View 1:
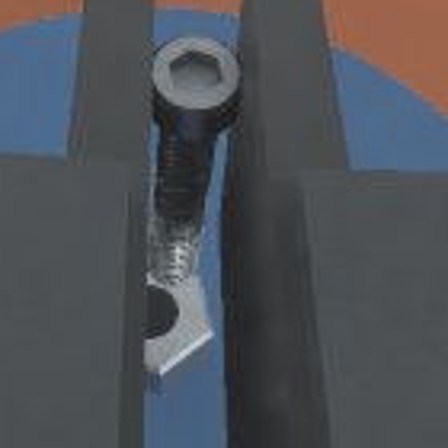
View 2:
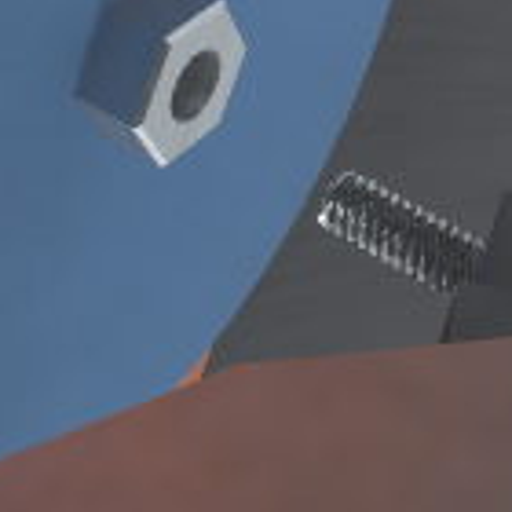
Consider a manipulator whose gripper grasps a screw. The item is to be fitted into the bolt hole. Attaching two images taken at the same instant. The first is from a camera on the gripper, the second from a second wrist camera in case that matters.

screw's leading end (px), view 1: [171, 265]
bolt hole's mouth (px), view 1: [148, 311]
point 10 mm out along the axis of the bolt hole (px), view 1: [148, 262]
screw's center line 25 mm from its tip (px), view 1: [192, 99]
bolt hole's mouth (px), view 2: [195, 86]
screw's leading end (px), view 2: [334, 197]
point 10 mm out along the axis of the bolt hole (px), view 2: [324, 152]
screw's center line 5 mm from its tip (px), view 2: [403, 235]
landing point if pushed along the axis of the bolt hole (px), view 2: [180, 116]
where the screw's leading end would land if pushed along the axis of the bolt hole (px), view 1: [169, 324]
